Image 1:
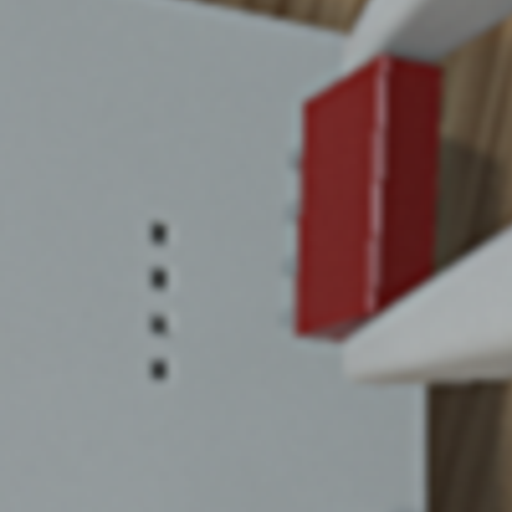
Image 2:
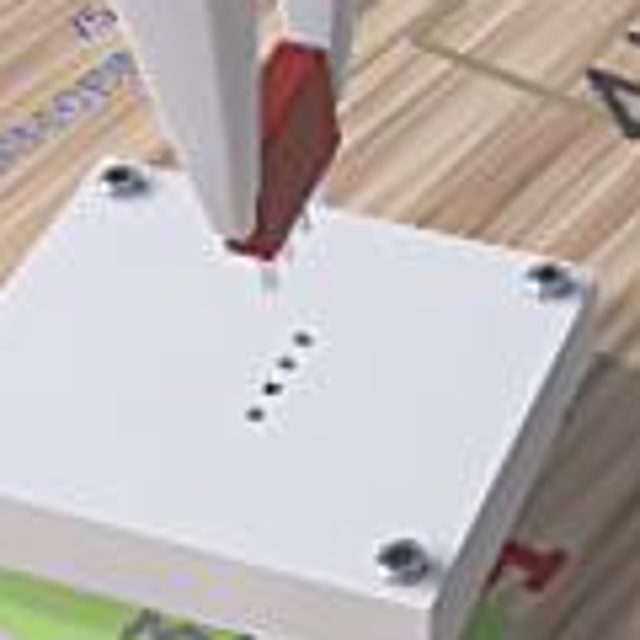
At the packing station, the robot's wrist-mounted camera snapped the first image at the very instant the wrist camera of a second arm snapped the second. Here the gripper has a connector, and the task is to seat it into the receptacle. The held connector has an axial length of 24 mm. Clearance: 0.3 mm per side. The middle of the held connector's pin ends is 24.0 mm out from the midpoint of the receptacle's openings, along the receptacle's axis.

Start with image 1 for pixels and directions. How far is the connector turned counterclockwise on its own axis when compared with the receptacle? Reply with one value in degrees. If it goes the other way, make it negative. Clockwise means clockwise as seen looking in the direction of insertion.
0
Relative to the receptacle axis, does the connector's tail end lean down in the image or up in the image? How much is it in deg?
Down, 6°
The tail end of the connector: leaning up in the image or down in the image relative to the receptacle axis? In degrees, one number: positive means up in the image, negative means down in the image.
-6
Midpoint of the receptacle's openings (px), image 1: [162, 301]
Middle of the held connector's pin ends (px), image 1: [290, 241]
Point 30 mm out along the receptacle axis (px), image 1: [273, 220]
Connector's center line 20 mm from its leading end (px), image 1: [386, 198]
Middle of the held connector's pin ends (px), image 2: [295, 244]
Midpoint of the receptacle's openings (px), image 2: [281, 375]
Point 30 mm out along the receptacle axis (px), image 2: [255, 201]
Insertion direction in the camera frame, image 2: [-0.01, 0.66, 0.75]
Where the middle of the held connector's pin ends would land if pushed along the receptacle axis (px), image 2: [313, 380]
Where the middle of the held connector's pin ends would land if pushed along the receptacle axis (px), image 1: [200, 302]
